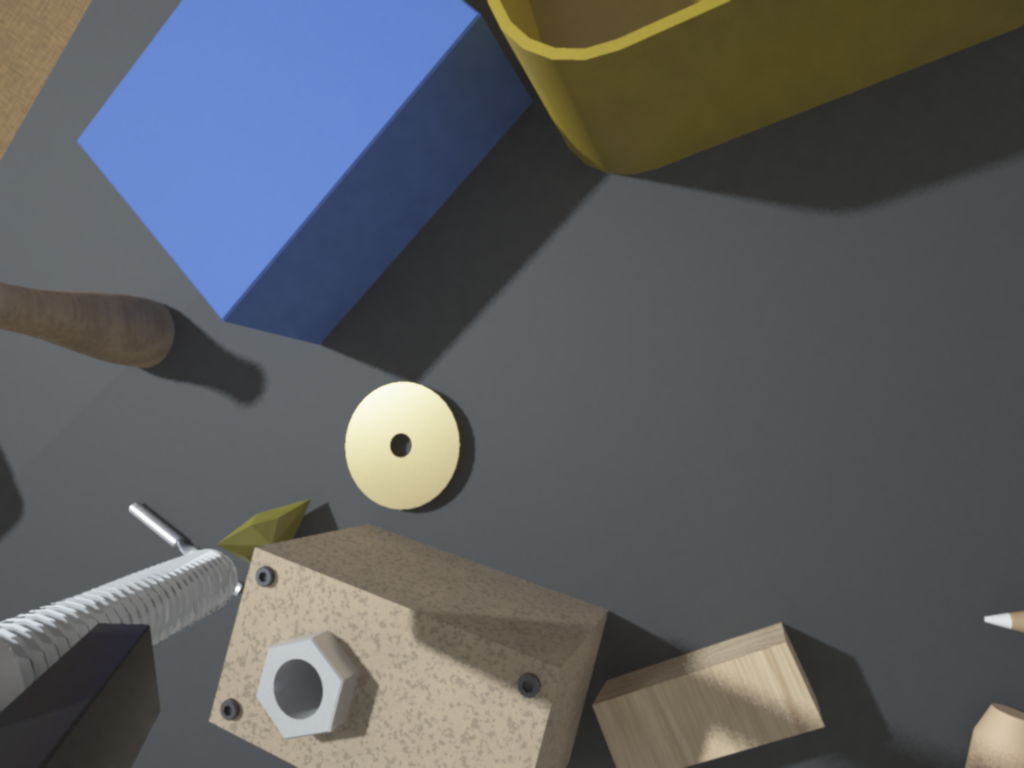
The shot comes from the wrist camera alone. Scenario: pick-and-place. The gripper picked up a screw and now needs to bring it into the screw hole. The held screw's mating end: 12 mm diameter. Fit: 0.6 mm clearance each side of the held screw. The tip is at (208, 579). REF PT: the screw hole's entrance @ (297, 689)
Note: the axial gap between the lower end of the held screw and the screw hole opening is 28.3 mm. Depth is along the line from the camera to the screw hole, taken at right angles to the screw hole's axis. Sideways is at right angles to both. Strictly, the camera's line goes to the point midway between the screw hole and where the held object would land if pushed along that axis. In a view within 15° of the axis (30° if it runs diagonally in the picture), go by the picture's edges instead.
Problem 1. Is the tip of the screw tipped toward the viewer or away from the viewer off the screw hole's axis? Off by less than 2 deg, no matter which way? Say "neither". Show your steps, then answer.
If it were straight, the screw would be seen about 43° from end-on
It's seen about 26° from end-on
Its rear end leans 43 - 26 = 17° toward the viewer, so its tip points away from the viewer
Final answer: away
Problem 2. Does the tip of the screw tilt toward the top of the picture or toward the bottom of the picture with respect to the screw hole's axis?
up
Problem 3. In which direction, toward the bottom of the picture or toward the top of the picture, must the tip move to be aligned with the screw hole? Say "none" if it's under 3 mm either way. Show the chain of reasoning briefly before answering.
Tip at (208, 579), screw hole at (297, 689)
Gap along the axis ≈ 28.3 mm
Pushed straight in, it lands at (298, 557)
Its miss has a component of 123.2 px toward the top of the picture
Scale that way ≈ 4.47 px/mm
Offset = 123.2 / 4.47 = 27.6 mm
Final answer: down
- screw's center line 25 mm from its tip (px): (137, 612)
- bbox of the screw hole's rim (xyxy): [273, 658, 322, 719]
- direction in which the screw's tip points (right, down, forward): [0.00, 0.08, 1.00]
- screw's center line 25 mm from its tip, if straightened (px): (92, 607)
